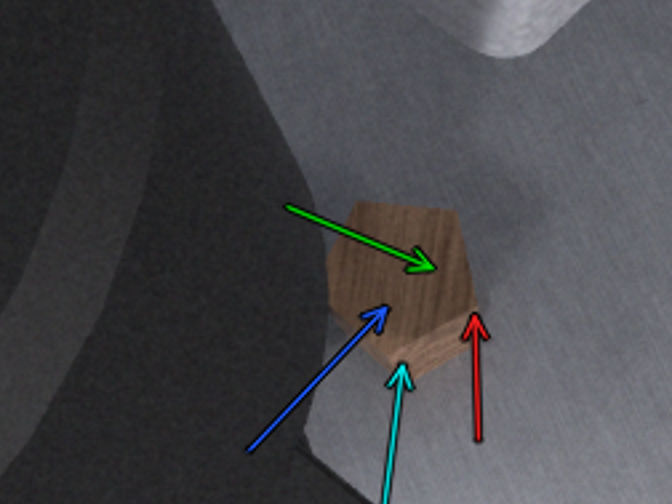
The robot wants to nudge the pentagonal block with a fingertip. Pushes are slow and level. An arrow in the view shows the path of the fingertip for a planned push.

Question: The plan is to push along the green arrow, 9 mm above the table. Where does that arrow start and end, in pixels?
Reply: From (287, 206) to (431, 268)

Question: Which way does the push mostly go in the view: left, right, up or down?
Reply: right

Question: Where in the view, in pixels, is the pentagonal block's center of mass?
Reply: (406, 294)

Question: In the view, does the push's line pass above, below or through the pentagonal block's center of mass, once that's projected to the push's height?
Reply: Above it

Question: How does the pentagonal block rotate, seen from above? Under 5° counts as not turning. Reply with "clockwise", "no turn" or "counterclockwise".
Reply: clockwise
